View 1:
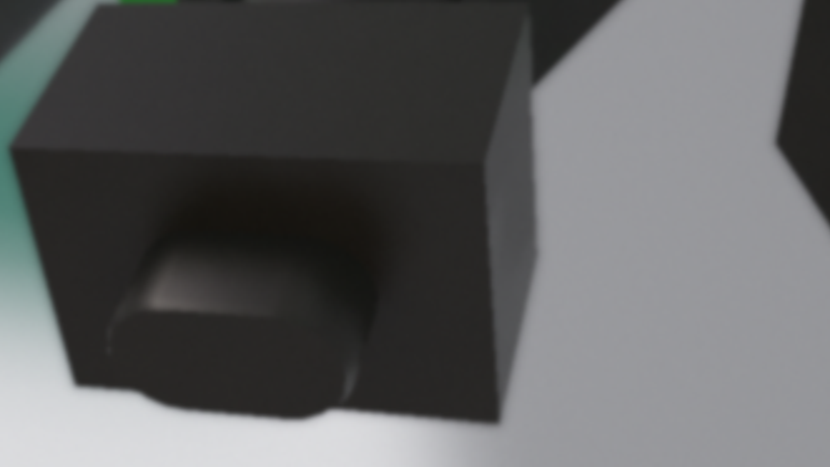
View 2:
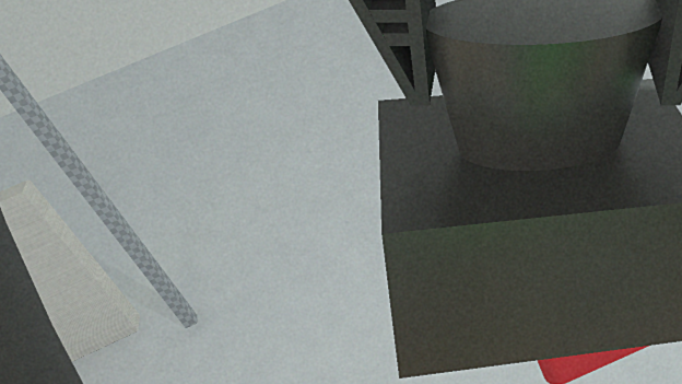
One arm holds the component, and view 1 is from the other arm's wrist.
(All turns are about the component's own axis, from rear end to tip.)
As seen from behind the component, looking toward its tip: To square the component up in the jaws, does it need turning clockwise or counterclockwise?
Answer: Clockwise
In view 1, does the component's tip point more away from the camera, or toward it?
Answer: Toward
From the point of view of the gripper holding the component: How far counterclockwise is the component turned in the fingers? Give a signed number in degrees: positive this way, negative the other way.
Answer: 9
